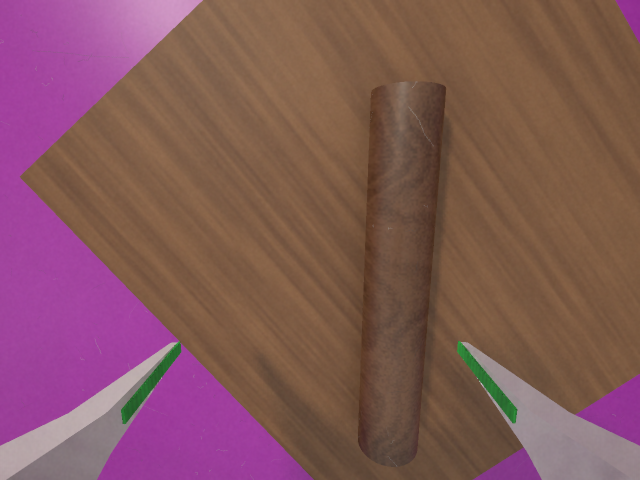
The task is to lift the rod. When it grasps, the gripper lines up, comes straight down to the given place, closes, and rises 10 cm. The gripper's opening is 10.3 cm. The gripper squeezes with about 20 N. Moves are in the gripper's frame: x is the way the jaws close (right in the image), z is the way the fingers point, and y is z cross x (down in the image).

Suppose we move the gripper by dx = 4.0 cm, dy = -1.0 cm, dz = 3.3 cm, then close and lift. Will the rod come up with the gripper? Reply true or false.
true

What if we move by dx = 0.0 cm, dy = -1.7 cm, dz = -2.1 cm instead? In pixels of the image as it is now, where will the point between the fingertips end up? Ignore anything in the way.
(319, 328)

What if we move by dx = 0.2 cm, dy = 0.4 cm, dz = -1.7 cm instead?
(324, 384)

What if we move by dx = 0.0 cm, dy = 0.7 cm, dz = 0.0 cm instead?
(319, 362)

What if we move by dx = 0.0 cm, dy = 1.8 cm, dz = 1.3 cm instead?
(319, 370)

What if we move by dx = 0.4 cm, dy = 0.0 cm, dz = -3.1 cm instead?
(334, 403)

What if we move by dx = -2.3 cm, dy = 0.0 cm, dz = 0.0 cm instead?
(258, 346)

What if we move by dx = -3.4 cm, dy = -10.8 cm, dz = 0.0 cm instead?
(208, 25)

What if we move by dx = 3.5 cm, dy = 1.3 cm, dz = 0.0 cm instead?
(412, 378)
